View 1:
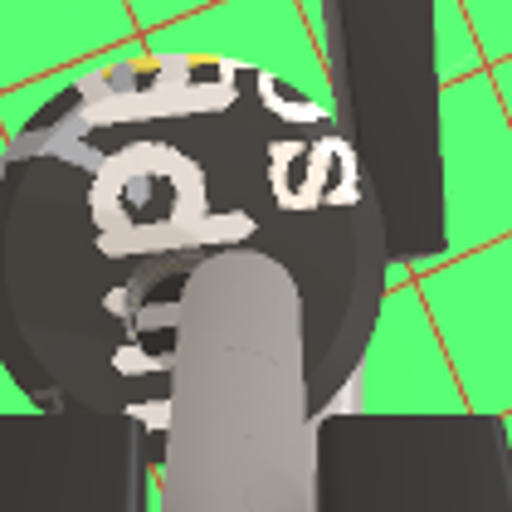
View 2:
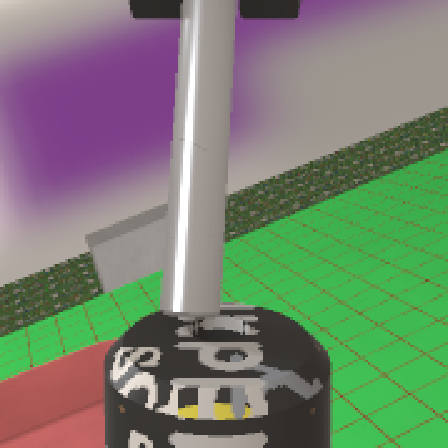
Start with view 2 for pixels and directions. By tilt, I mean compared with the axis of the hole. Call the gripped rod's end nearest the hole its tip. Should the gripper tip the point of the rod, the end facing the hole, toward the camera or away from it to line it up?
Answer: Away from it
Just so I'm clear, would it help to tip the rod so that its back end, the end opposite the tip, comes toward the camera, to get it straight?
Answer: Yes
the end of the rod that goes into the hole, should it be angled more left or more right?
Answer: right
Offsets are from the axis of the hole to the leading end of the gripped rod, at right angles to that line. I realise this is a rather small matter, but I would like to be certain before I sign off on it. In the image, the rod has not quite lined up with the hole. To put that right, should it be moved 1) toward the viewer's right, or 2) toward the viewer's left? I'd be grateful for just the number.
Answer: 1
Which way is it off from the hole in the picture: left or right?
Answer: Left
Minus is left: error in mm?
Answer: -3.9 mm
